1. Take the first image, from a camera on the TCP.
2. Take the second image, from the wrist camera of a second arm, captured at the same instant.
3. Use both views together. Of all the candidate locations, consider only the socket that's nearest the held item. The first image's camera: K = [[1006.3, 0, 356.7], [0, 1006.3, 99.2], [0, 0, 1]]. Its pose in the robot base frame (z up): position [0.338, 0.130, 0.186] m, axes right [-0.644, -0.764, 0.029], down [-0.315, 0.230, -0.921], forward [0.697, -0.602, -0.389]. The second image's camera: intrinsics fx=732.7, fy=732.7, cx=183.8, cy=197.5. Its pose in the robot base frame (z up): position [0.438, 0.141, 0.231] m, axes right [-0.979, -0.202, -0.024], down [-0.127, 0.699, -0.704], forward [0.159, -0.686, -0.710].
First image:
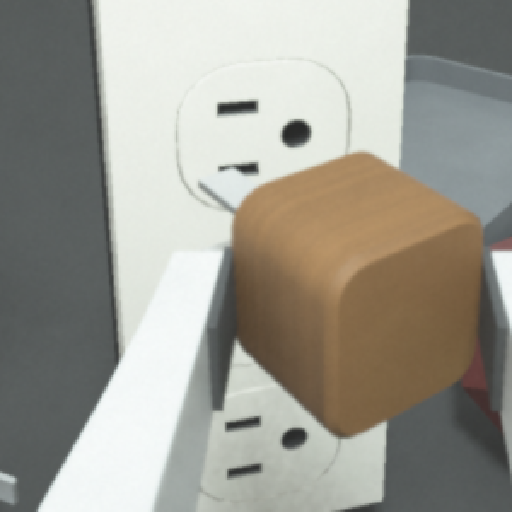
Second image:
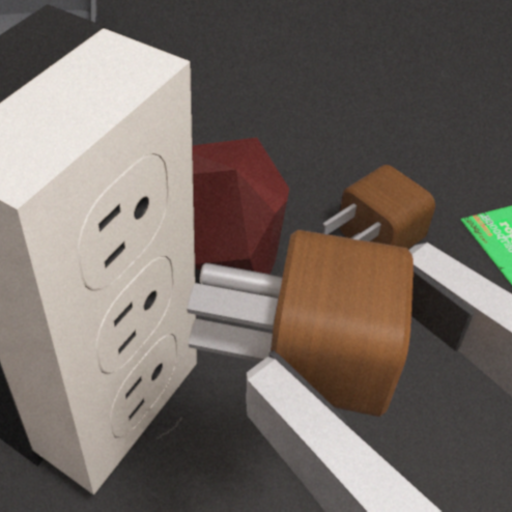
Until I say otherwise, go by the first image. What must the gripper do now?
Tilt the held item's rear end 19 deg left and 8 deg toward the camera, pivoting on its tip. Move the held item 8.0 mm right and 4.2 mm away from the camera. Then push it straight in.
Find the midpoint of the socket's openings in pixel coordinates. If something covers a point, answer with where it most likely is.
(265, 137)
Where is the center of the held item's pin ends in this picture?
(244, 202)
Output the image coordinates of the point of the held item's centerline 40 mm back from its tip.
(404, 323)
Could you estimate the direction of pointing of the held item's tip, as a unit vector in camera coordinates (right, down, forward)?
[-0.61, -0.33, 0.72]
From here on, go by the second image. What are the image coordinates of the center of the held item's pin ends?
(195, 295)
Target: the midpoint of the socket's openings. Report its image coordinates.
(126, 223)
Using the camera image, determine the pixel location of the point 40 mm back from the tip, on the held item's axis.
(390, 332)
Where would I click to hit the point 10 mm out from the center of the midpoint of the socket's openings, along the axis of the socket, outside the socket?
(161, 241)
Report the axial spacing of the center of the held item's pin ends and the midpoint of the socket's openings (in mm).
25.7 mm
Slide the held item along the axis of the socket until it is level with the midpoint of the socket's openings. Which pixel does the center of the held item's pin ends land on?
(101, 244)
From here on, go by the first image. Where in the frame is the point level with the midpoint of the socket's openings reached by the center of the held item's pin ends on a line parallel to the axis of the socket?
(217, 136)
